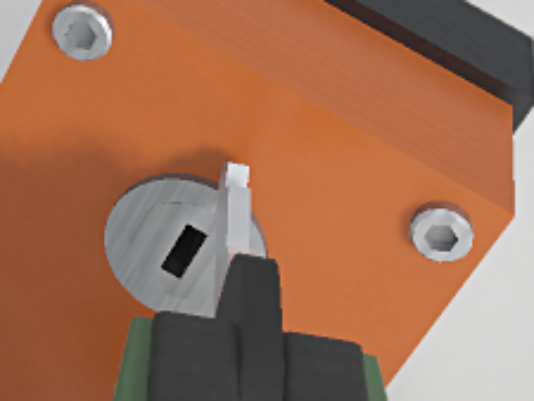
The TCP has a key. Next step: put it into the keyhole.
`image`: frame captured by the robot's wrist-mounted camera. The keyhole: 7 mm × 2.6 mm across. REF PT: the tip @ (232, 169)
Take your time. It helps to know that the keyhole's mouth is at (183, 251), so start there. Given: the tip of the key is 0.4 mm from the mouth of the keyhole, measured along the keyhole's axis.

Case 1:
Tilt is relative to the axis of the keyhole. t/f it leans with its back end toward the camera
false
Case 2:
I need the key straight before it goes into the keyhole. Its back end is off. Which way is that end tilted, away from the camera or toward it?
Away from the camera.
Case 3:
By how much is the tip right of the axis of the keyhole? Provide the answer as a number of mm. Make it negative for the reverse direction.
1.9
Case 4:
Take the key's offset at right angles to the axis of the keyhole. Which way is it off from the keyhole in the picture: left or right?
Right
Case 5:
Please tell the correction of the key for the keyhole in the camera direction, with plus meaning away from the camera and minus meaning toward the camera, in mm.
+12.6 mm
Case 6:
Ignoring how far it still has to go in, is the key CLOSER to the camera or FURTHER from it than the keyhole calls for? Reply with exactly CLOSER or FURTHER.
CLOSER
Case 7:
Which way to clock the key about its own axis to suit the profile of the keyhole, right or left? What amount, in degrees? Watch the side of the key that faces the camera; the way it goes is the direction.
14 degrees right
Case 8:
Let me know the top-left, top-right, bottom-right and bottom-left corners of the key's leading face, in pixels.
(224, 160), (244, 163), (240, 178), (220, 175)
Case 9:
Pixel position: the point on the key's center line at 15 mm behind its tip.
(233, 269)
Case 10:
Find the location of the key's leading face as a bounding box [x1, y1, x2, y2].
[220, 160, 244, 178]
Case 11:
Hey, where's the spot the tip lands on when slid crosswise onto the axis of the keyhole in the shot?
(183, 253)
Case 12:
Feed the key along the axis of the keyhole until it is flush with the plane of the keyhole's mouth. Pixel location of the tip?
(233, 167)
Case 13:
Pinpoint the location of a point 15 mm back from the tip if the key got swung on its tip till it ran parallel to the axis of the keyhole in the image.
(202, 255)
